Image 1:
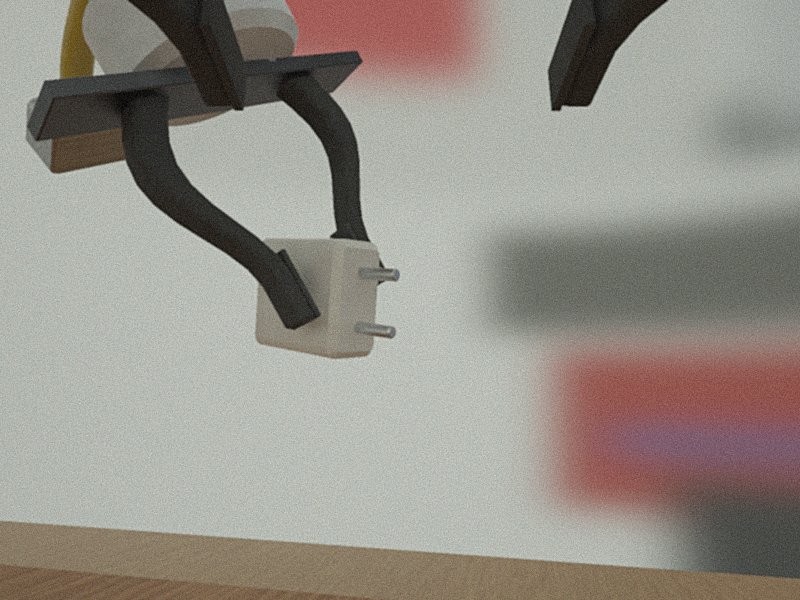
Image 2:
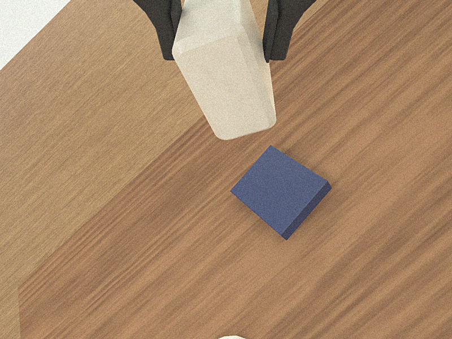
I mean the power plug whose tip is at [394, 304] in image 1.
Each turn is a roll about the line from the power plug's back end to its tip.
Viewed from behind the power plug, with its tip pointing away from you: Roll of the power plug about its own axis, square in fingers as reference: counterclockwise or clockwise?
counterclockwise

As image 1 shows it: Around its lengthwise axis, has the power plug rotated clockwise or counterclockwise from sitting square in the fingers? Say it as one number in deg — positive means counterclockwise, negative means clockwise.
-22

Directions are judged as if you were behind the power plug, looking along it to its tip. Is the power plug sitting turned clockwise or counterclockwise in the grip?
counterclockwise
